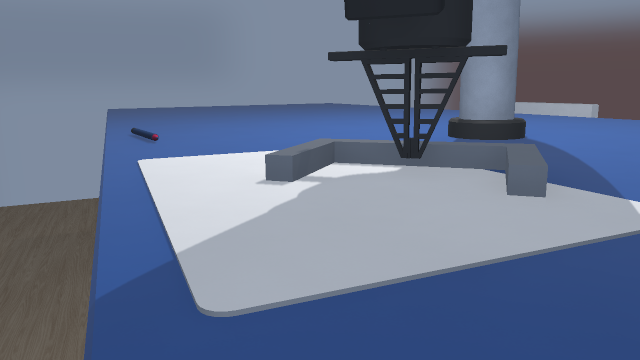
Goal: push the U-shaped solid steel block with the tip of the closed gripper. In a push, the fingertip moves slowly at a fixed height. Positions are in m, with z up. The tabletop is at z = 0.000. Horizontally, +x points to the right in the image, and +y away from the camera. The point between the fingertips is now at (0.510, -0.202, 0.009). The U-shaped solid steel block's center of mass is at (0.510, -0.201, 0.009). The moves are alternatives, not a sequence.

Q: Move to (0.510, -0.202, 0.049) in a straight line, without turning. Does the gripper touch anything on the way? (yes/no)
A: no

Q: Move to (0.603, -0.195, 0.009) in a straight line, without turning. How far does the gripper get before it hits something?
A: About 0.036 m

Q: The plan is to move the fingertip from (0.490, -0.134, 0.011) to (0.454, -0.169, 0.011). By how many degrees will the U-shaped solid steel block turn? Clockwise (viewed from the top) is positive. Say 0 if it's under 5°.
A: -12

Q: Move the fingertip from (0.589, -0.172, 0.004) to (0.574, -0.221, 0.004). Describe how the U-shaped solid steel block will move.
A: It slides, and turns clockwise by about 15° (seen from above).

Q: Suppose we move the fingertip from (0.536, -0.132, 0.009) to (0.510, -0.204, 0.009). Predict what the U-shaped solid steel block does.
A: It slides along with almost no turn.

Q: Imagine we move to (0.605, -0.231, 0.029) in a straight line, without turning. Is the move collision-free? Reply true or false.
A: true

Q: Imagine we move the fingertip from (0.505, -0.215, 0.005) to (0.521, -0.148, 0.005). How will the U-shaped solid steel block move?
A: It slides along with almost no turn.

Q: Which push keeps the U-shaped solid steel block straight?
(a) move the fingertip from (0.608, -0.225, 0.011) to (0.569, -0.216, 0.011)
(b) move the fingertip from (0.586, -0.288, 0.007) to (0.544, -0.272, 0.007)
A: (a)

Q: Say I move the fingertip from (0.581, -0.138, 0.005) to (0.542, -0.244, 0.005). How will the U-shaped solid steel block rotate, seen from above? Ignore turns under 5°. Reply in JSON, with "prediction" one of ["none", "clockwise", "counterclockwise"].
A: {"prediction": "clockwise"}

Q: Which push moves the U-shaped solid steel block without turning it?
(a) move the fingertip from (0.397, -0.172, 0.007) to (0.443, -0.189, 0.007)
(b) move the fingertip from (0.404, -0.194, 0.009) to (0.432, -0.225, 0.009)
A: (a)

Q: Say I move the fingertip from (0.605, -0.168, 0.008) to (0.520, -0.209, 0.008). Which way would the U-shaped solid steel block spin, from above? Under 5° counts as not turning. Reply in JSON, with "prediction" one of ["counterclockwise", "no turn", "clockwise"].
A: {"prediction": "clockwise"}

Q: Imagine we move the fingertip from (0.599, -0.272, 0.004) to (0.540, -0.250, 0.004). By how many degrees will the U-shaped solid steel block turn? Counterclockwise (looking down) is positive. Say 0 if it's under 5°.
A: -10
